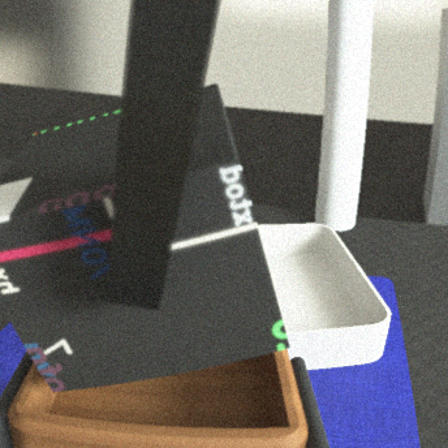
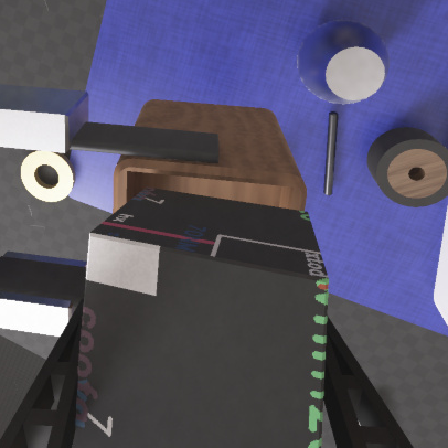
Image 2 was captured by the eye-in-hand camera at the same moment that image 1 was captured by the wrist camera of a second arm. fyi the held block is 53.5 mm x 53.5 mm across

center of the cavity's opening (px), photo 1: [163, 353]
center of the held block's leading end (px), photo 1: [169, 303]
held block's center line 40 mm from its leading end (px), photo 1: [117, 167]
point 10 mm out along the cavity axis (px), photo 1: [163, 321]
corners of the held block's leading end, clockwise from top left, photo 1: [89, 268], [255, 228], [287, 348], [57, 392]
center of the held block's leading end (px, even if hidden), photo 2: [217, 280]
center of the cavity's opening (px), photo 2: [203, 249]
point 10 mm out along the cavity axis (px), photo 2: [202, 270]
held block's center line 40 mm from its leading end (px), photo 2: [195, 363]
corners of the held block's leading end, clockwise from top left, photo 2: [148, 188], [305, 212], [296, 386], [136, 344]
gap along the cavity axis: 12.5 mm
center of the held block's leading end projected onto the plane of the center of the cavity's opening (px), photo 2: [216, 253]
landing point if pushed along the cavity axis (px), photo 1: [168, 343]
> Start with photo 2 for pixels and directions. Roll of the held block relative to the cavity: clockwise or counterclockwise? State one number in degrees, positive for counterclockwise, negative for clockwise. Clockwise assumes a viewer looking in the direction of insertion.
2
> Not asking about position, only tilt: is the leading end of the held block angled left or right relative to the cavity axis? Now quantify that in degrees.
right, 9°
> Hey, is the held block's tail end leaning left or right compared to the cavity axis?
left
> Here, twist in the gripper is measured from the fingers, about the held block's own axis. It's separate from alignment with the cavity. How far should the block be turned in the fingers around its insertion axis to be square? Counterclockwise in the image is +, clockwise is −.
4°
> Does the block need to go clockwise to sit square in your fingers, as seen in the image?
No
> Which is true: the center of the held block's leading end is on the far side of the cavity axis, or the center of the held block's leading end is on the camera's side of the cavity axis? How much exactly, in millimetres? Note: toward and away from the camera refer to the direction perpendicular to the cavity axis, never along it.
far side, 1.3 mm
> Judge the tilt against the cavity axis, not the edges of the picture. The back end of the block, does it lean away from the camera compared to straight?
No
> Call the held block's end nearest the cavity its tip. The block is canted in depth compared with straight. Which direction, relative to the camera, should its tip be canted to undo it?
Toward the camera
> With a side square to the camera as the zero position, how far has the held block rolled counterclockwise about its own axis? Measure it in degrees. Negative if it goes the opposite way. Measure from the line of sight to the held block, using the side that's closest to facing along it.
11
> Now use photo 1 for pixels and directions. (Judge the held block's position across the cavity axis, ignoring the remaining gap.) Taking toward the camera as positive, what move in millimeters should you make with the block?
5.0 mm
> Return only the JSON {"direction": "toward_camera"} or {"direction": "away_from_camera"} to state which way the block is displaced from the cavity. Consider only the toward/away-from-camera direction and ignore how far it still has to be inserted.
{"direction": "away_from_camera"}
